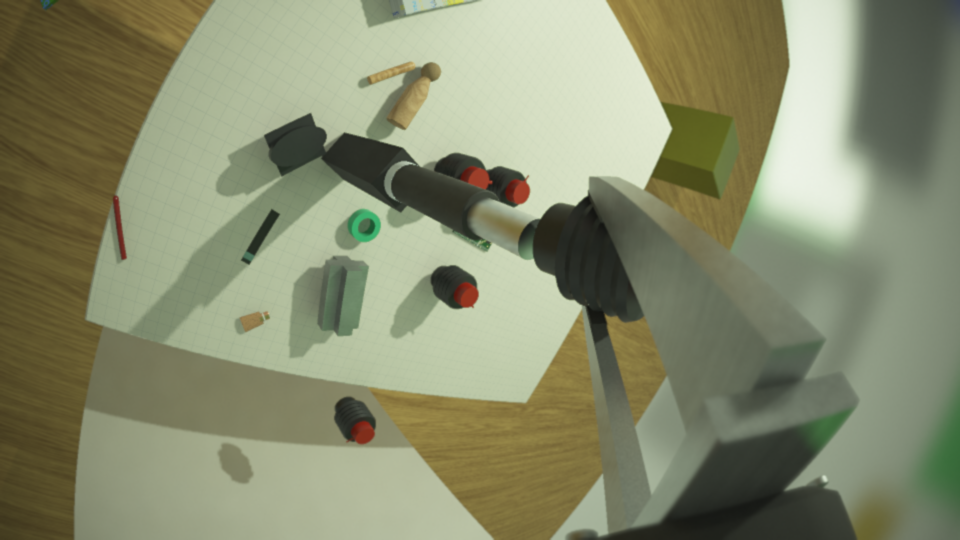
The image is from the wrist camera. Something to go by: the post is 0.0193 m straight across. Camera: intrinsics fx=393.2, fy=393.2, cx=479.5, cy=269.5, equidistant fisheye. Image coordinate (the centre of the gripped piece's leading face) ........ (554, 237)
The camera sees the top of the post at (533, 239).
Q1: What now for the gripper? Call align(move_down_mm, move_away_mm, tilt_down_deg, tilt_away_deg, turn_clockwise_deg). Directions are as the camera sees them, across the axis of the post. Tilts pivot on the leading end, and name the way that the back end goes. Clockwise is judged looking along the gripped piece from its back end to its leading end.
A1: align(4.5, 0.0, 6, -2, 0)
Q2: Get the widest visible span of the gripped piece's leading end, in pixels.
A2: 72 px
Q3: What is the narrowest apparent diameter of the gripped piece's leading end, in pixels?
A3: 40 px
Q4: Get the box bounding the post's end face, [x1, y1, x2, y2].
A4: [517, 218, 548, 260]
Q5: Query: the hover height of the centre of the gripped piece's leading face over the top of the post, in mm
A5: 9.9 mm
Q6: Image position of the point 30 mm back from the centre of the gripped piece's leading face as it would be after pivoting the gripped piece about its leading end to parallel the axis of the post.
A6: (613, 264)
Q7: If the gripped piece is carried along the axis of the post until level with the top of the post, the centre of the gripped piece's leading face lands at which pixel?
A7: (537, 230)
